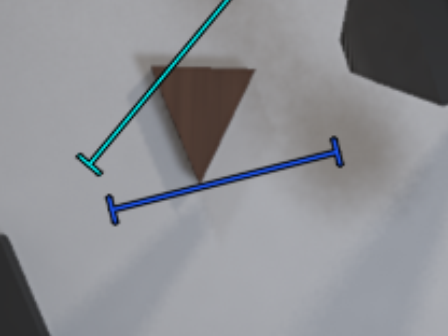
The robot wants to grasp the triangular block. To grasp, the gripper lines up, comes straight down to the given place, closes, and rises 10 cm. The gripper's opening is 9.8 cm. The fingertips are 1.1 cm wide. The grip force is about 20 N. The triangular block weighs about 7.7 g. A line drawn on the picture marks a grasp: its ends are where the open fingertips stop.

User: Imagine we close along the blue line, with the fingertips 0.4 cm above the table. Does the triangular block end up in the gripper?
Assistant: Yes
